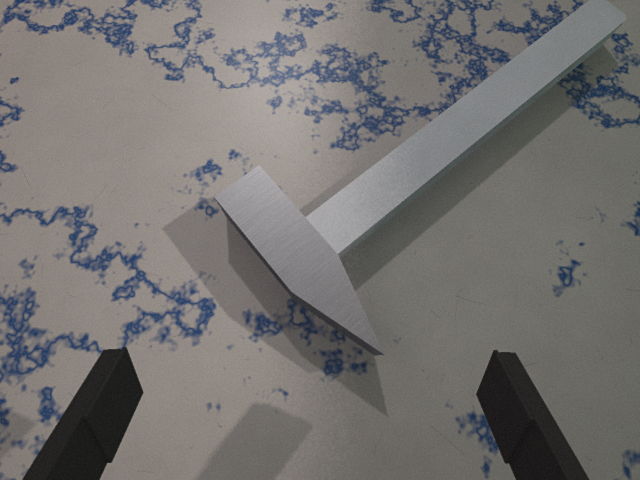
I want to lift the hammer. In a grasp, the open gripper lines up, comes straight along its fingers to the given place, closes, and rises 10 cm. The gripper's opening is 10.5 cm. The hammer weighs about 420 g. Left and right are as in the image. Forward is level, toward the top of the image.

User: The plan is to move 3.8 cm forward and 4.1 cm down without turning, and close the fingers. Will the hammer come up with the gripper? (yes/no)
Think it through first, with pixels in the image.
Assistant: Open fingertips: (191, 275) and (429, 278)
Their height above the table: 1.5 cm
Way in: clear.
The fingers overlap it by 2.8 cm from their tips.
Width at the pads: 4.3 cm
Once gripped, the pads press on it about 10° from head-on.
Weight: about 420 g
Center of mass: (320, 232)
The pads can hold that.
Answer: yes

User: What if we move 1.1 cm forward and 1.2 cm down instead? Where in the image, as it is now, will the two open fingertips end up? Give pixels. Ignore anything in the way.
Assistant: (156, 336) and (464, 338)

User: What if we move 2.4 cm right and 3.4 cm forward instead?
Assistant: (226, 261) and (541, 265)

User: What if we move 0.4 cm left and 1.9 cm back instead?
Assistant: (111, 442) and (480, 443)
